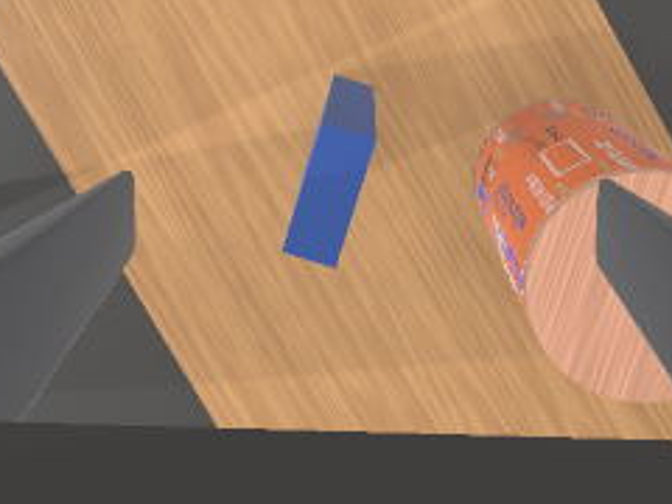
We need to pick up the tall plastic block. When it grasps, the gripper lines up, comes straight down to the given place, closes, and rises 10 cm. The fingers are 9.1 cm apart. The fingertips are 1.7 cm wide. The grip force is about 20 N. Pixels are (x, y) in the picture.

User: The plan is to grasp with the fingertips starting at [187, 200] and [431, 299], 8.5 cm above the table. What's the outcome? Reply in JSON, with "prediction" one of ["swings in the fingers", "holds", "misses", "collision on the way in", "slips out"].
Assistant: {"prediction": "holds"}
